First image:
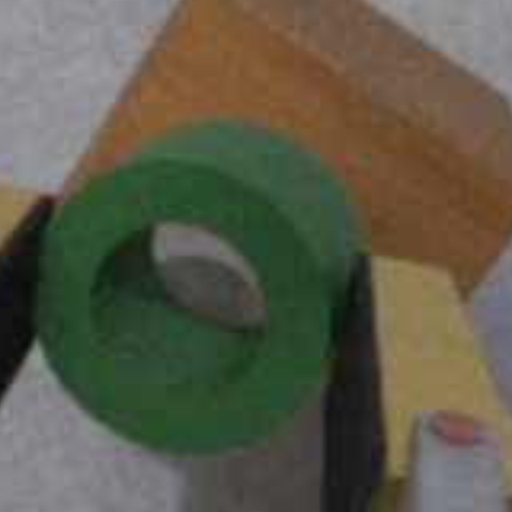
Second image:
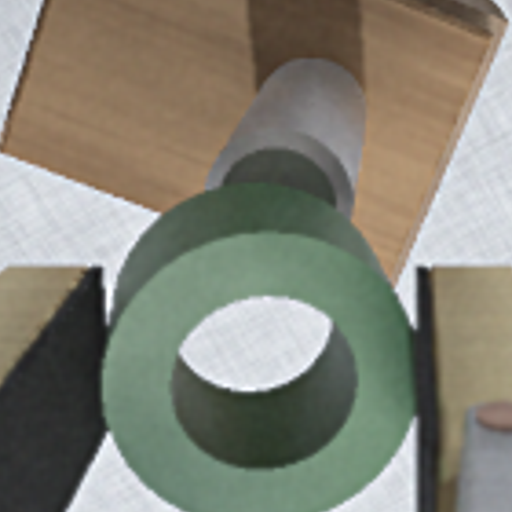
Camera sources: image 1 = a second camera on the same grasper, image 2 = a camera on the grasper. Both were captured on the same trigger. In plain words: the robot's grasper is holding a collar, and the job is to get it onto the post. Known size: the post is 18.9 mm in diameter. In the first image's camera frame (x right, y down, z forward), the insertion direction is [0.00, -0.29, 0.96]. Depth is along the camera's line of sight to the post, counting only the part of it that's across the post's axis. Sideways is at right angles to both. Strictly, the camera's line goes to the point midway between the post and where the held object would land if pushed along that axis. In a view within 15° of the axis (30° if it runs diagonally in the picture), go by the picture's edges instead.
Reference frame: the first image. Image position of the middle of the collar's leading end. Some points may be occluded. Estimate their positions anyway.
[229, 251]
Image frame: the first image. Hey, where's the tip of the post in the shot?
[192, 327]
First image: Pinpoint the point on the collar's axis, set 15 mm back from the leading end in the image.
[195, 291]
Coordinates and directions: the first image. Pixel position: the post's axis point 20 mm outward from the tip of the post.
[173, 394]
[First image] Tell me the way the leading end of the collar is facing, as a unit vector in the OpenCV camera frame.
[0.18, -0.26, 0.95]
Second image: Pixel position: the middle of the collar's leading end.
[252, 315]
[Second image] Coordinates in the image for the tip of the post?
[277, 206]
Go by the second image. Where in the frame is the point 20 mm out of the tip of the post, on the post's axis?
[258, 255]
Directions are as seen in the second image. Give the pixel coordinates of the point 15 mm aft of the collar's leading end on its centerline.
[260, 361]
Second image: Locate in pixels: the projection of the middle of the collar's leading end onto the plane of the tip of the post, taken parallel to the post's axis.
[256, 304]
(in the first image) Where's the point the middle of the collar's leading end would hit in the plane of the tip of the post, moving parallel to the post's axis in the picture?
[232, 240]
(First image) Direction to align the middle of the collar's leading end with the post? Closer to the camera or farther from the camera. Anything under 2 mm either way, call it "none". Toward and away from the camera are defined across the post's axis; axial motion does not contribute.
farther
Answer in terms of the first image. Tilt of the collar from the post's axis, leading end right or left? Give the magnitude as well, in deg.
10° right
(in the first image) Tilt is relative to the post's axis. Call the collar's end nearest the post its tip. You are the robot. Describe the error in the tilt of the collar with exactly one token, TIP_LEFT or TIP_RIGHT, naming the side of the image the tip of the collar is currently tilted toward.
TIP_RIGHT
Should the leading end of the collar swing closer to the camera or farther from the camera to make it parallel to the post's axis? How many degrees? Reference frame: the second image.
4° closer
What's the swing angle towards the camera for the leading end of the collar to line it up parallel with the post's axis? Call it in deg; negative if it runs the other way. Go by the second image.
4
